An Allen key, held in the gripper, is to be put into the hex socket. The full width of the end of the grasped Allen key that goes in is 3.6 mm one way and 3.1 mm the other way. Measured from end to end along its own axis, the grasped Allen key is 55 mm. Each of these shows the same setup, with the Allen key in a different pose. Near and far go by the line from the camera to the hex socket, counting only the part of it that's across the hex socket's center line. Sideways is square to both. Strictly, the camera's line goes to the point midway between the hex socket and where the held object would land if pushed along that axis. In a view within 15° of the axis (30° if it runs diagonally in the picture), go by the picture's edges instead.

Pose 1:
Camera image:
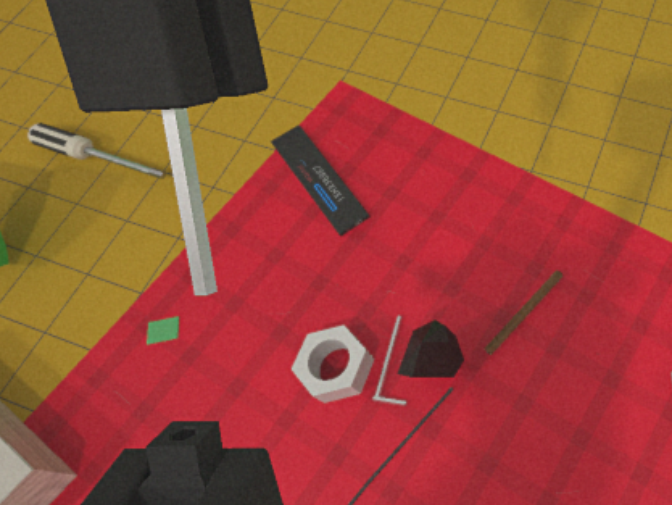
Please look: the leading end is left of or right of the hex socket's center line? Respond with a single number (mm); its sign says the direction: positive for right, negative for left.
6.3
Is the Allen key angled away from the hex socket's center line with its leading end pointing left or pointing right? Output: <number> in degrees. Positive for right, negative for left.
1
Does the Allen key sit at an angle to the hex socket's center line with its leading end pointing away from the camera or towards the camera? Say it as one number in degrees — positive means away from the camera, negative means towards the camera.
4
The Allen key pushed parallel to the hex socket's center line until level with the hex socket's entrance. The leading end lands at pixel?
(227, 433)

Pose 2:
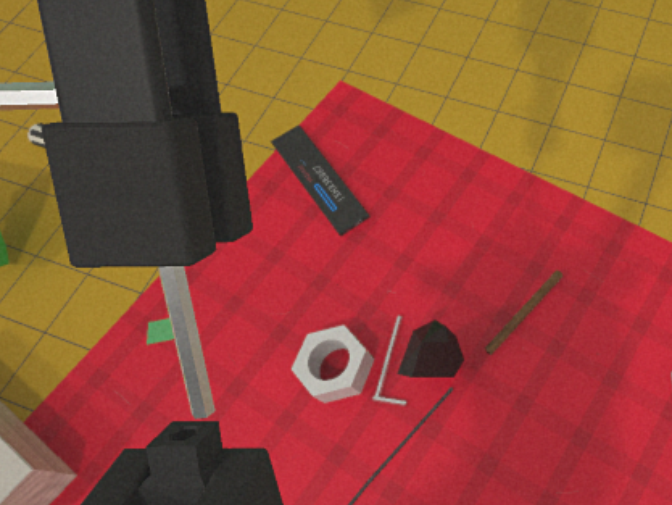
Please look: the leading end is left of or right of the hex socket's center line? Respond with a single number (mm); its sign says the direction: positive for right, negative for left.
3.3
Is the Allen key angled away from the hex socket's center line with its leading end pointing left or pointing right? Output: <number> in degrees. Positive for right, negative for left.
3
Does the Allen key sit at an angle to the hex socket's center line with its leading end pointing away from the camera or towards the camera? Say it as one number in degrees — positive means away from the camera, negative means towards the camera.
4
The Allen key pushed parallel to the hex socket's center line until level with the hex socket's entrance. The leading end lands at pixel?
(207, 433)

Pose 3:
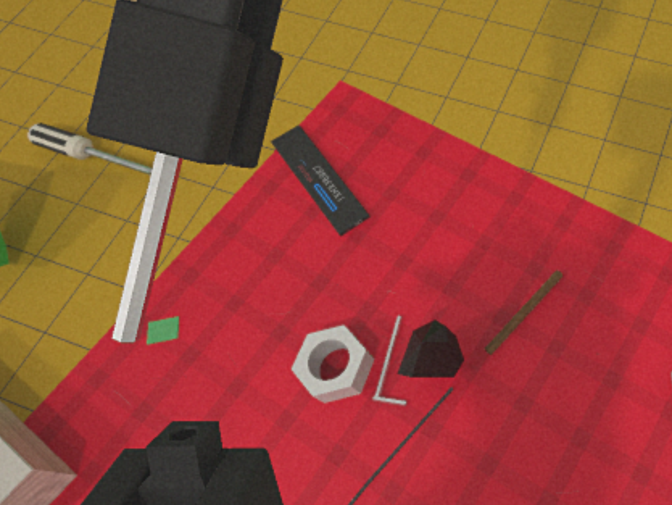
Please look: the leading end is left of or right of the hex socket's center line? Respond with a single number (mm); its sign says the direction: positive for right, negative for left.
-5.4
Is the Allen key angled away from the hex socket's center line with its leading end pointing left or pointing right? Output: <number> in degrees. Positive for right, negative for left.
-19
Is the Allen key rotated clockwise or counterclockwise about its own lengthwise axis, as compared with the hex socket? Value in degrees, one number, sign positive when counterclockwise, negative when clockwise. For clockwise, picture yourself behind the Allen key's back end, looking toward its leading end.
-20
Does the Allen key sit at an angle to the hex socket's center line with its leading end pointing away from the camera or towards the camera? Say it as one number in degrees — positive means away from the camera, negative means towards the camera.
-1
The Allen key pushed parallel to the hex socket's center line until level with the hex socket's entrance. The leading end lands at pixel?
(146, 448)

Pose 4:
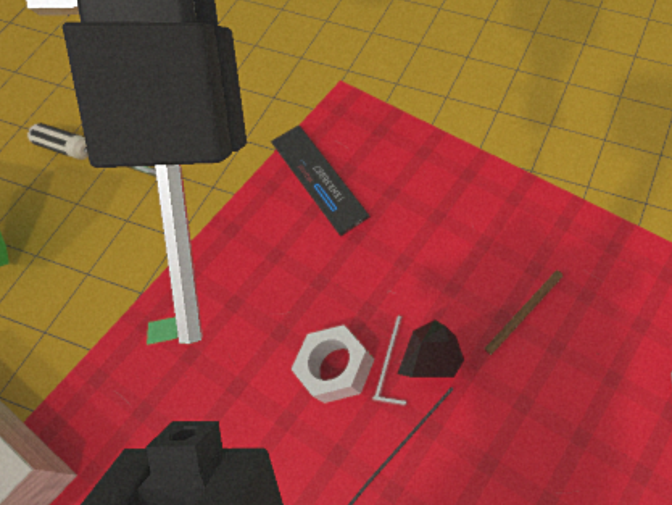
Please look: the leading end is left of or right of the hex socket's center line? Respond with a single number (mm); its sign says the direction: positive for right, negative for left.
3.2
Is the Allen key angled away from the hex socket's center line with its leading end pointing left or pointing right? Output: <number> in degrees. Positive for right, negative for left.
-1
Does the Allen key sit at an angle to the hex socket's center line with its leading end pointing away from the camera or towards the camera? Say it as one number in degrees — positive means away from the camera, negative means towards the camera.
-2
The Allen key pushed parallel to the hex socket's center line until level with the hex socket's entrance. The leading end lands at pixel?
(205, 430)

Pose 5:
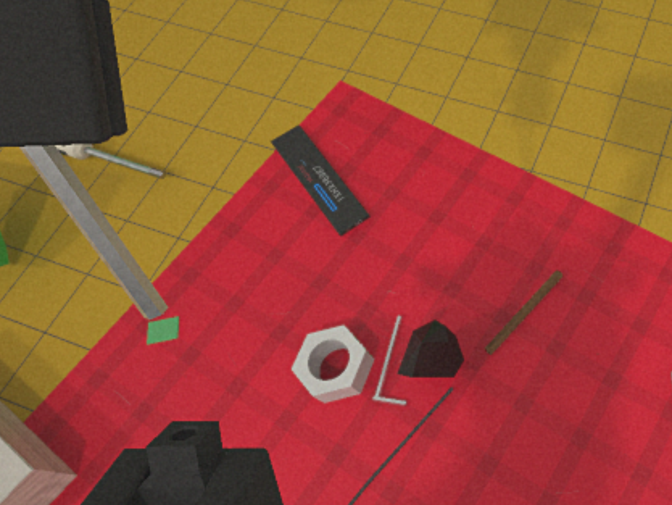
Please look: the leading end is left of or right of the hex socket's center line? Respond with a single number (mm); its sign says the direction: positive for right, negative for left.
-0.8
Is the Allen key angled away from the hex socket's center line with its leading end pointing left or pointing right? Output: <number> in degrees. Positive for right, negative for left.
20
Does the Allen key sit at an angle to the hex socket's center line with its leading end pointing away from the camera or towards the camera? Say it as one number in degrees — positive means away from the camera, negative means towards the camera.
7
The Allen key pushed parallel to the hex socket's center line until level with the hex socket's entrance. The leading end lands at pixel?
(178, 437)

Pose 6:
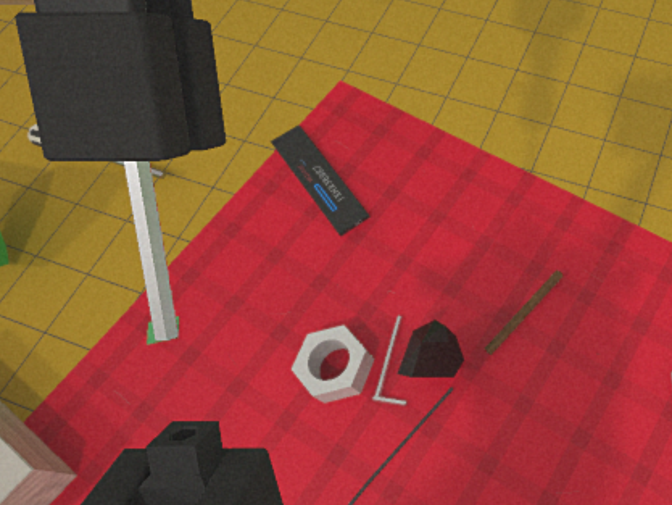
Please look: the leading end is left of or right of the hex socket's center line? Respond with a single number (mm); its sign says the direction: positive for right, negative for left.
0.0
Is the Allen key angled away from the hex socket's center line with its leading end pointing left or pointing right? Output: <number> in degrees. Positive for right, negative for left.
0
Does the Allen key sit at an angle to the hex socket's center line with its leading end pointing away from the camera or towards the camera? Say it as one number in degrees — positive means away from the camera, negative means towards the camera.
0
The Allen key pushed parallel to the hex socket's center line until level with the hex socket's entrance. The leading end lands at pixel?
(183, 433)

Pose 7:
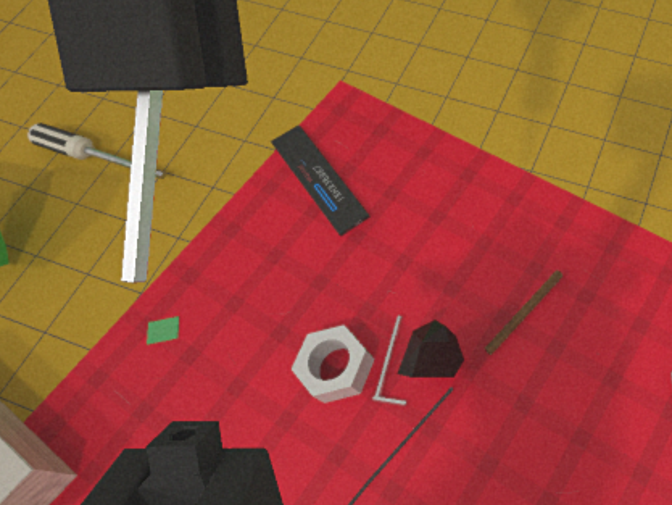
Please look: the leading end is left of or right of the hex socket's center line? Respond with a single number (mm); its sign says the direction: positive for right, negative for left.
-3.0
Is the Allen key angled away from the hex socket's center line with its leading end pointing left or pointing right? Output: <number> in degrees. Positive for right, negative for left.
-12
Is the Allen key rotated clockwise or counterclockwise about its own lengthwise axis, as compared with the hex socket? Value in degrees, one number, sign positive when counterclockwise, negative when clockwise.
0
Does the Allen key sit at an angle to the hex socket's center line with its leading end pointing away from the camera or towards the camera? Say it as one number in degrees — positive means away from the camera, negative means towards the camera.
-5
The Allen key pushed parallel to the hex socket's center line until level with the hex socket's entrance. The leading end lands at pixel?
(162, 436)
